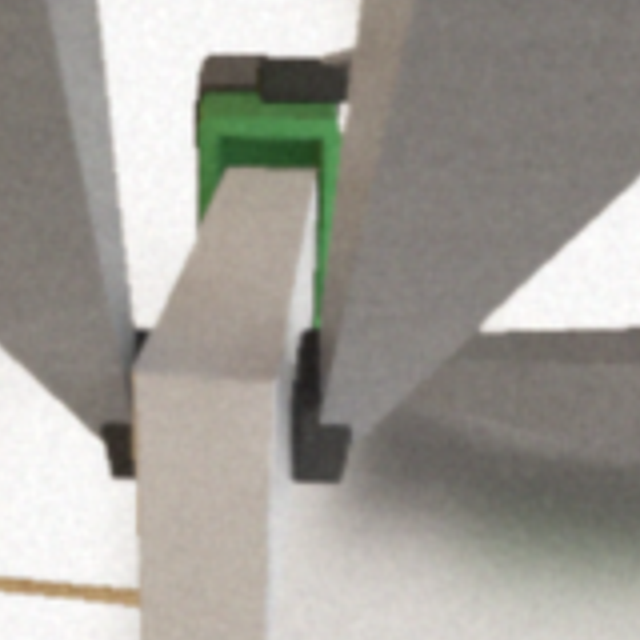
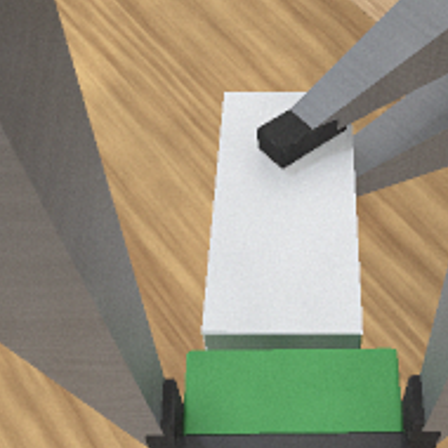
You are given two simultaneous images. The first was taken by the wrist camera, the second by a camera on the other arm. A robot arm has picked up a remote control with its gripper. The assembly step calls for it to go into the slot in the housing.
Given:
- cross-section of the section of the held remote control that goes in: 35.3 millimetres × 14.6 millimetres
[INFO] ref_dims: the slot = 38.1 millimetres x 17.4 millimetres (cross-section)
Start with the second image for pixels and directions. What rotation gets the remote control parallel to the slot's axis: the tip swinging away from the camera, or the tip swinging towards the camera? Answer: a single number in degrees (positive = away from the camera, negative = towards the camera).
6.2
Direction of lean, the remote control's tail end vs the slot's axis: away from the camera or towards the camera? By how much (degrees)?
Away, 6.2 deg
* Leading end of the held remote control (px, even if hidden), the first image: (269, 272)
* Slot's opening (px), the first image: (267, 248)
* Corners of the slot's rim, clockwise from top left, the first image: (217, 137), (322, 138), (313, 350), (216, 350)
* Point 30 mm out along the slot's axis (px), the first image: (272, 311)
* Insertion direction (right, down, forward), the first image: [-0.01, -0.45, 0.89]
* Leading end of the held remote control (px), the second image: (282, 354)
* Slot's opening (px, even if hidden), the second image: (292, 378)
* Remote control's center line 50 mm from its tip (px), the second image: (285, 203)
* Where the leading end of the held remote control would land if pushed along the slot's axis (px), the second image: (282, 377)
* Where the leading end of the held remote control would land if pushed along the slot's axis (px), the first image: (268, 260)
